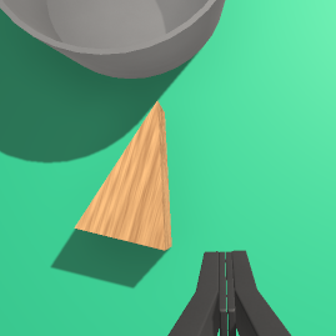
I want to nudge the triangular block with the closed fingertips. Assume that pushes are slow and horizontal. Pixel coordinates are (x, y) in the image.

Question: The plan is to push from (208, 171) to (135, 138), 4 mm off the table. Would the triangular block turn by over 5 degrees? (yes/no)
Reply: yes
